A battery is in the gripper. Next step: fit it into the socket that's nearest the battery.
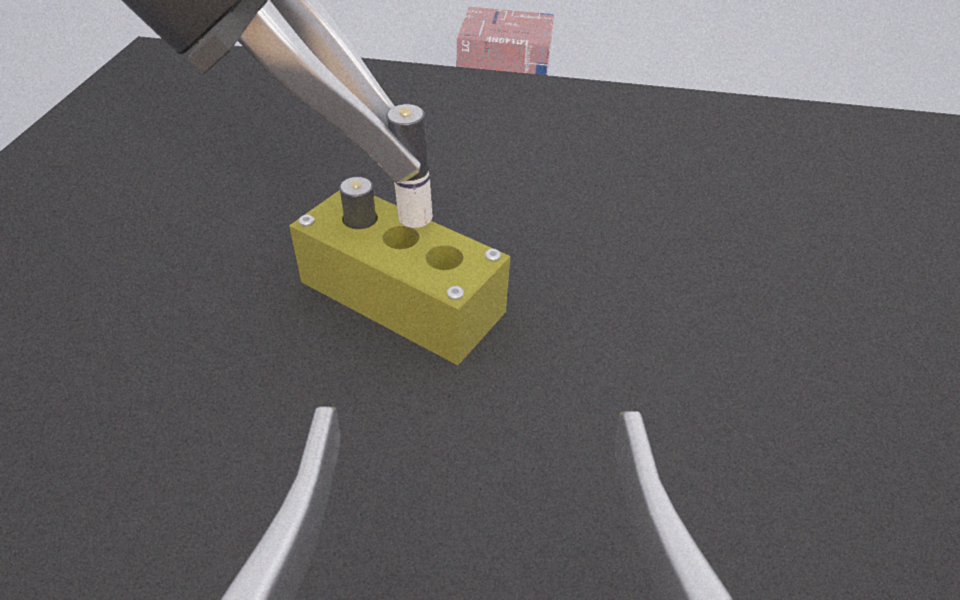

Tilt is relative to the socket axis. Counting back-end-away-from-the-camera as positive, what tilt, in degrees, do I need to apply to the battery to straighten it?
2 degrees

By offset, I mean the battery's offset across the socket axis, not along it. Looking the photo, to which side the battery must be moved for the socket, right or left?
Left

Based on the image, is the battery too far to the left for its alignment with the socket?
No

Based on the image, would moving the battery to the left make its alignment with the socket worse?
No

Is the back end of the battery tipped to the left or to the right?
left

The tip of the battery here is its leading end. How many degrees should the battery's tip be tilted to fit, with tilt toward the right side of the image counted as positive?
-2°

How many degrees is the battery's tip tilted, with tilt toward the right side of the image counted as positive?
2°
